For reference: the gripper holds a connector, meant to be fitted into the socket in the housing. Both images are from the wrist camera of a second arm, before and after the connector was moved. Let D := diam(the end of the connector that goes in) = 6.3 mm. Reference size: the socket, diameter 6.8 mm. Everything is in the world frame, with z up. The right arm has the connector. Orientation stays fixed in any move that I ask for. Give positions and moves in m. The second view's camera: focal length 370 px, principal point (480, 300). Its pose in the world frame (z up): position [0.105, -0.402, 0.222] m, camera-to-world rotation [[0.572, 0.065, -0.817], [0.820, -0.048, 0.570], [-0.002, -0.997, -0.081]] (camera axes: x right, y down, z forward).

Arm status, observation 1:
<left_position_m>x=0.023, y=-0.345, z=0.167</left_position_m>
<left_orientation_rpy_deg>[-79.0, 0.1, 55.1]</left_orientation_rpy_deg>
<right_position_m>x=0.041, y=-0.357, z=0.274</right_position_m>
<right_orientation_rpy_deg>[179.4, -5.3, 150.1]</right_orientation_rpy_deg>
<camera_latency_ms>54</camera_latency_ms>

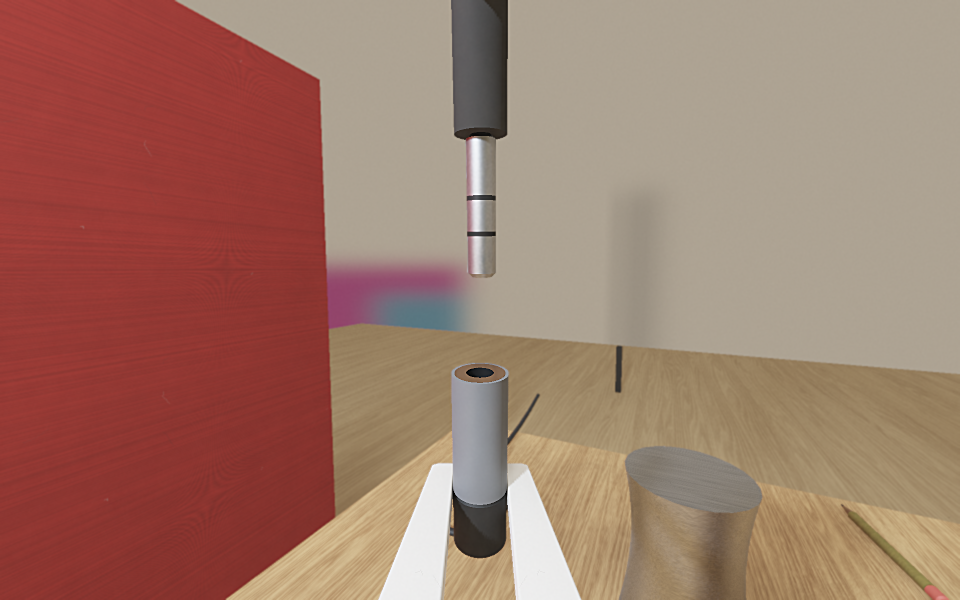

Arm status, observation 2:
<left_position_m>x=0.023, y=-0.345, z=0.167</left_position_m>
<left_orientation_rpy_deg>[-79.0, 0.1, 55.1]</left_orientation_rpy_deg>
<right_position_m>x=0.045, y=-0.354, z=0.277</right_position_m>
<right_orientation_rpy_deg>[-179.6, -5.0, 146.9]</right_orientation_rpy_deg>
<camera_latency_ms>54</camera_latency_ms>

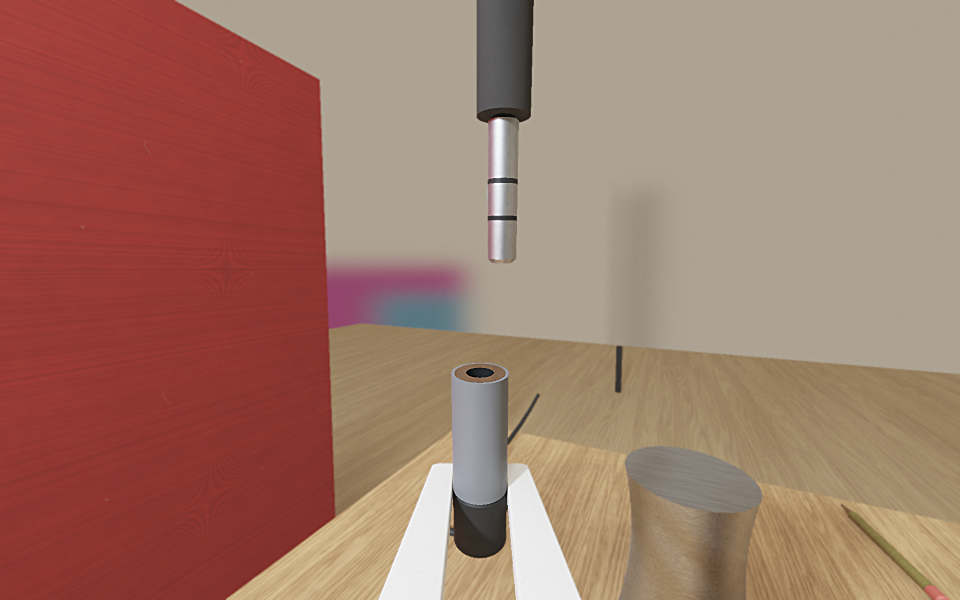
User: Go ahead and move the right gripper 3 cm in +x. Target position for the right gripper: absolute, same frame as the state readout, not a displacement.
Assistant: x=0.075, y=-0.354, z=0.277

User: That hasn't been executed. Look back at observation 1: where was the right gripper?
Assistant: x=0.041, y=-0.357, z=0.274

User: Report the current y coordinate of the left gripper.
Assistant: -0.345 m
